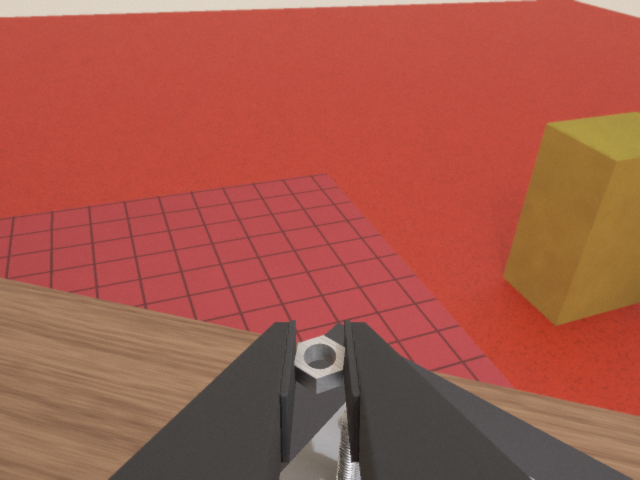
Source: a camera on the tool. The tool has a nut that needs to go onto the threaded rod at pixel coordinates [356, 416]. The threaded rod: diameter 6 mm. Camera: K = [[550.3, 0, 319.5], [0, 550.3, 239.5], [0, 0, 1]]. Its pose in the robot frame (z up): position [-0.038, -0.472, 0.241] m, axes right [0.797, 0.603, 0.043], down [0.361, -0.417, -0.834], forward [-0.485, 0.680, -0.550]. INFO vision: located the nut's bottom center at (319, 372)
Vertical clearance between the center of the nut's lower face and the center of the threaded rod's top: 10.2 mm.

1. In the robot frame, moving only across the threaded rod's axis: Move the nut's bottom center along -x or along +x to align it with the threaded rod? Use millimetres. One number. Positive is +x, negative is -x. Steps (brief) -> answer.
Move right ≈ 8.3 mm, along [0.85, 0.52, 0.00]
Move farther from the camera ≈ -1.8 mm, along [-0.52, 0.85, 0.00]
x: 8.3 × 0.85 + -1.8 × -0.52 = 8.0 mm
=> +8.0
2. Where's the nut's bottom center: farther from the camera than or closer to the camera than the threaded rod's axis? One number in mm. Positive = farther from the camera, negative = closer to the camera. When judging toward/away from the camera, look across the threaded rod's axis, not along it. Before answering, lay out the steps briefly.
Bottom at (319, 372), threaded rod at (356, 416)
Gap along the axis ≈ 10.2 mm
Pushed straight on, it lands at (317, 405)
Its miss has a component of 6.9 px farther from the camera
Scale that way ≈ 3.79 px/mm
Offset = 6.9 / 3.79 = 1.8 mm
=> +1.8
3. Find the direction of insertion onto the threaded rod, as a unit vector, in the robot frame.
[0.00, 0.00, -1.00]
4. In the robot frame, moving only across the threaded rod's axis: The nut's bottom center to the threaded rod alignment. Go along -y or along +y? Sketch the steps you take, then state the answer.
Move right ≈ 8.3 mm, along [0.85, 0.52, 0.00]
Move farther from the camera ≈ -1.8 mm, along [-0.52, 0.85, 0.00]
y: 8.3 × 0.52 + -1.8 × 0.85 = 2.8 mm
=> +y
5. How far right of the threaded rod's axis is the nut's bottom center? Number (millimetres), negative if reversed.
-8.3
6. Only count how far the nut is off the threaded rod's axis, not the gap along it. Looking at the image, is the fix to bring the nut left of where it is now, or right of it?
The fix is to bring it right.
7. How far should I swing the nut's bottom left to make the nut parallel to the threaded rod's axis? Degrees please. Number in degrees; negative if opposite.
+2
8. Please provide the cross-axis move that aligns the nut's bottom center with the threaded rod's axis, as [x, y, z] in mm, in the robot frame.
[8.0, 2.8, 0.0]
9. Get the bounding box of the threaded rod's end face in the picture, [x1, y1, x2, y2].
[342, 405, 369, 428]
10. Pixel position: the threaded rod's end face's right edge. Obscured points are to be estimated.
(369, 418)
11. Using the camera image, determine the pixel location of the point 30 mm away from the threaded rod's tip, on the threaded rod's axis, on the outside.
(369, 307)
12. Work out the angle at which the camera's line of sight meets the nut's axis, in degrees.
38
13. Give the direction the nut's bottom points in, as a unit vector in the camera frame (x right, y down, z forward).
[0.00, 0.79, 0.62]
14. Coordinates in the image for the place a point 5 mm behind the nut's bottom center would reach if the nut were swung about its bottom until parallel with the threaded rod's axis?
(321, 354)
